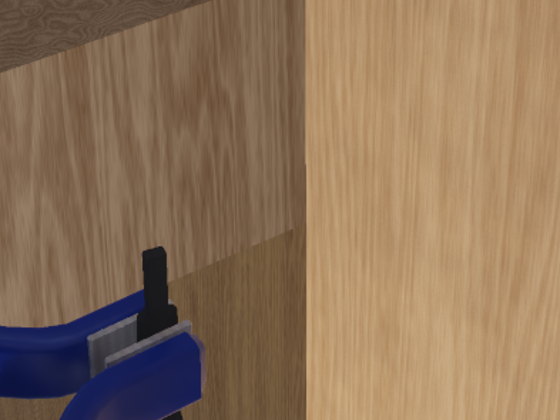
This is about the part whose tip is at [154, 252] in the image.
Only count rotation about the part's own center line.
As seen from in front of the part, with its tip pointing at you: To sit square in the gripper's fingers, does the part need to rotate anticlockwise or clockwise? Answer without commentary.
anticlockwise
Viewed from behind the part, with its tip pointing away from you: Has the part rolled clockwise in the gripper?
no
